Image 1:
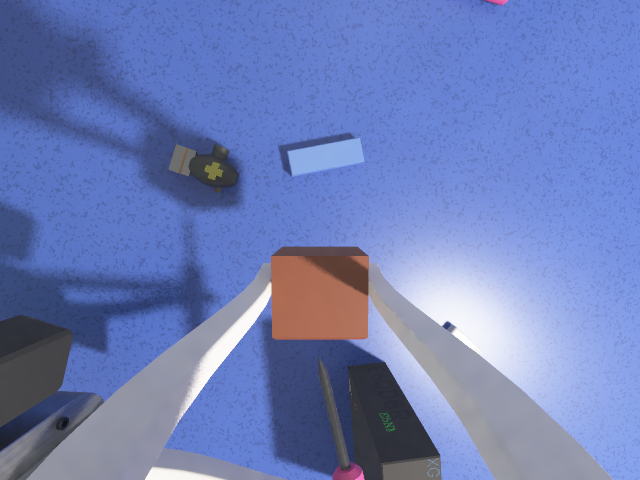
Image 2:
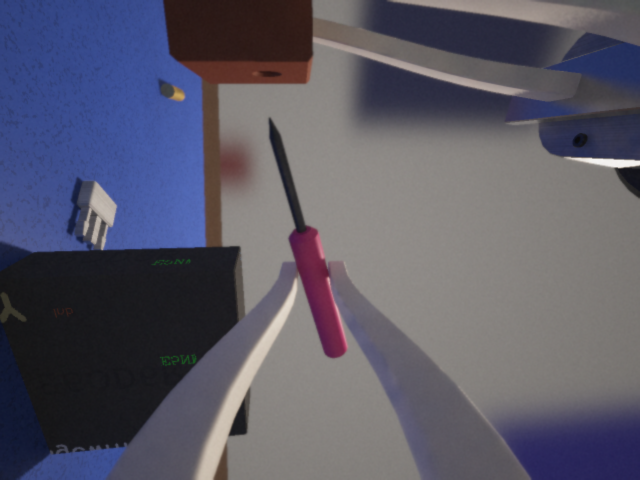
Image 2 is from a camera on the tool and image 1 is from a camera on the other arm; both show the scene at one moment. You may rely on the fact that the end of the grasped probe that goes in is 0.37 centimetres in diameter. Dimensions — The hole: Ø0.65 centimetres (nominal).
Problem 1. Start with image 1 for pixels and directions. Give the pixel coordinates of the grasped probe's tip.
(319, 357)
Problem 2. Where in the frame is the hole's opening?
(318, 328)
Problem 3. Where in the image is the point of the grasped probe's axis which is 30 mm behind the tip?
(339, 443)
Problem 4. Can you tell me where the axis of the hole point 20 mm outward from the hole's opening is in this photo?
(318, 380)
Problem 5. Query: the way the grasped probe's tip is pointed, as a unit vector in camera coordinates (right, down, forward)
[-0.24, -0.96, 0.15]
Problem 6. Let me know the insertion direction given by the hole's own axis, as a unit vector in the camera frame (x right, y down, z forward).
[0.00, -1.00, -0.07]
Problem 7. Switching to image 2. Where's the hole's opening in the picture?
(267, 74)
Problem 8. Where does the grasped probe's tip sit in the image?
(269, 117)
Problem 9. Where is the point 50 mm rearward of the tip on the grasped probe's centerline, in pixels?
(309, 258)
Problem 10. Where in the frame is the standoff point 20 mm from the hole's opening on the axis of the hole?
(270, 149)
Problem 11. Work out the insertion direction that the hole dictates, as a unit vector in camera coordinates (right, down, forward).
[-0.01, -0.96, -0.28]
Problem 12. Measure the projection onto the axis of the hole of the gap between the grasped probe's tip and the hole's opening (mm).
11.2 mm
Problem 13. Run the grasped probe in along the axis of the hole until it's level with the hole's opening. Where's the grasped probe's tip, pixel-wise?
(267, 74)
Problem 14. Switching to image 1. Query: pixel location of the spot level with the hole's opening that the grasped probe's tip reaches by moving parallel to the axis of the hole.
(319, 328)
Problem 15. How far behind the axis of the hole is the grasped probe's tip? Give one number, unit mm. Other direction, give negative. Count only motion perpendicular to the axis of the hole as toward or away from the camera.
-0.1
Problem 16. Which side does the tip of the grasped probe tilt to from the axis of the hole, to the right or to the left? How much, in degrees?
left, 14°
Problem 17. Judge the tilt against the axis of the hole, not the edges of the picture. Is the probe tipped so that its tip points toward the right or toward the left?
Its tip points toward the left.
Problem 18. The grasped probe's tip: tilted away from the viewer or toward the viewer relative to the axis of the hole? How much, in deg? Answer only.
away, 13°
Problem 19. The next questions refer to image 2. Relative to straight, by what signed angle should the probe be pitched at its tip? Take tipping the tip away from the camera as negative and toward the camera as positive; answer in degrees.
-13°
